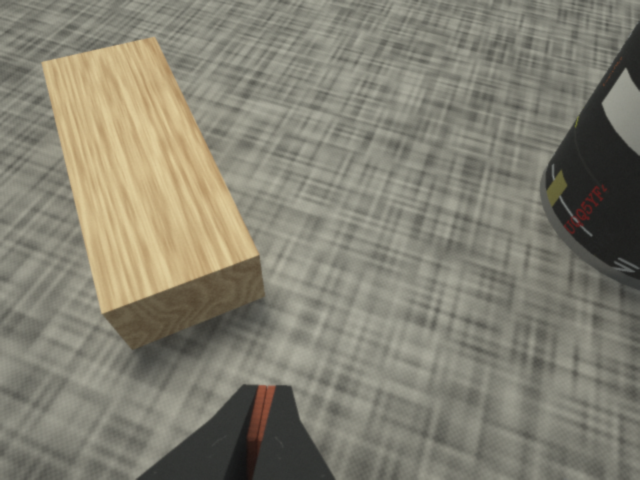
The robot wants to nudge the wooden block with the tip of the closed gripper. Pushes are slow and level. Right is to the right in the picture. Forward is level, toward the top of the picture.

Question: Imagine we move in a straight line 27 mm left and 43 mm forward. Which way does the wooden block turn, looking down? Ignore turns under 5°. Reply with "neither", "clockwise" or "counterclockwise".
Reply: neither

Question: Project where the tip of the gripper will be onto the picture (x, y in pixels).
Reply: (190, 260)

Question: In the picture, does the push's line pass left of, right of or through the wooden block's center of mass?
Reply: Through it
